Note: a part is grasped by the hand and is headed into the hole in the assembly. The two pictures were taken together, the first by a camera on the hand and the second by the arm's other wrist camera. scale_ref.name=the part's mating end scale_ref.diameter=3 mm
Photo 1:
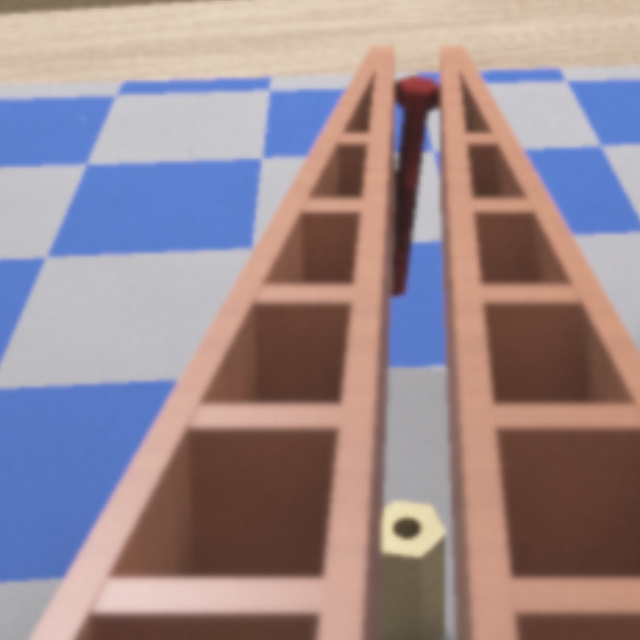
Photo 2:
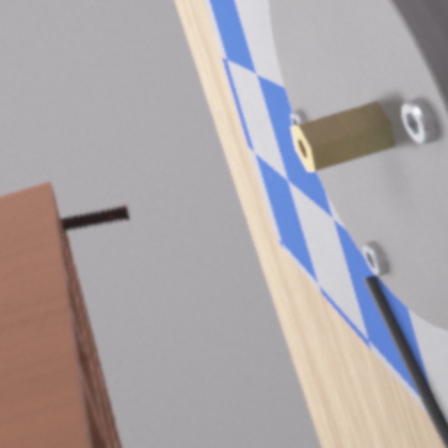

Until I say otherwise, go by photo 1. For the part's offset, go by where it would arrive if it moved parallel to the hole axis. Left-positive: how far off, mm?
1.5 mm

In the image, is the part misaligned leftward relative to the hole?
Yes

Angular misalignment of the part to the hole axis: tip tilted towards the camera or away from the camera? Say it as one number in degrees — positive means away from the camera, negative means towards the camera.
0

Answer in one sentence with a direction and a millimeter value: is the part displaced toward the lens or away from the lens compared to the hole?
It is displaced 1.2 mm toward the lens.

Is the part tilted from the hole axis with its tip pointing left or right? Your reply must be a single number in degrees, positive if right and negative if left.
-7

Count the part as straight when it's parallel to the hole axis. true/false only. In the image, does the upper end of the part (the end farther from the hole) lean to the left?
false

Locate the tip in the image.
(393, 290)

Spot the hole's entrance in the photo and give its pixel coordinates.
(407, 528)

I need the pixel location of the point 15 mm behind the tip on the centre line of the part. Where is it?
(408, 170)

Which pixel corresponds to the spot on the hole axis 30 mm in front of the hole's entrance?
(406, 302)

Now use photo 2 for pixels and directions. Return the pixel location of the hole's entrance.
(302, 148)

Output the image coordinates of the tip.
(128, 212)

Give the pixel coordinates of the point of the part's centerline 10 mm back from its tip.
(72, 222)

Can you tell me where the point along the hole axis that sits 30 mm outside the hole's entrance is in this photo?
(137, 198)

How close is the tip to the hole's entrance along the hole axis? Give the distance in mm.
32.3 mm

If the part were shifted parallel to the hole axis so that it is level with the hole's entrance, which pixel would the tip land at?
(307, 158)

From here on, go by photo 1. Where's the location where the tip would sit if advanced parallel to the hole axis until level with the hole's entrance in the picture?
(394, 535)
